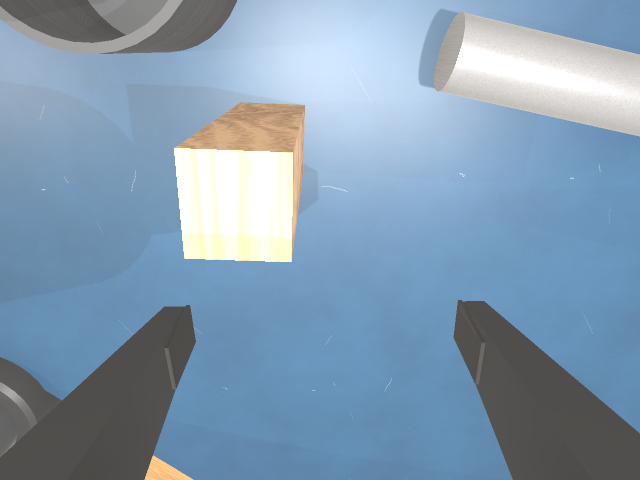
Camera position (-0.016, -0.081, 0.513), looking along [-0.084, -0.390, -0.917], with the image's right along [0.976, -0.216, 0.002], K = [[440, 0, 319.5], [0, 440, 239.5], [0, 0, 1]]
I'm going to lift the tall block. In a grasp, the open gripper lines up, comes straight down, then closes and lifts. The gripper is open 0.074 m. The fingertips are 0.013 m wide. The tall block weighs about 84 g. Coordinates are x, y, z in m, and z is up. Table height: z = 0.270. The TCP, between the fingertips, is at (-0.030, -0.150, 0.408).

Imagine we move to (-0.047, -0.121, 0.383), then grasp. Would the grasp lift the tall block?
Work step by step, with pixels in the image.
Open fingertips: (133, 210) and (369, 206)
Their height above the table: 0.113 m
Way in: clear.
The fingers overlap it by 0.004 m from their tips.
Width at the pads: 0.034 m
Once gripped, the pads press on it head-on.
Weight: about 84 g
Center of mass: (259, 162), 0.002 m horizontally from the middle of where it's gripped
The pads can hold that.
Answer: Yes.
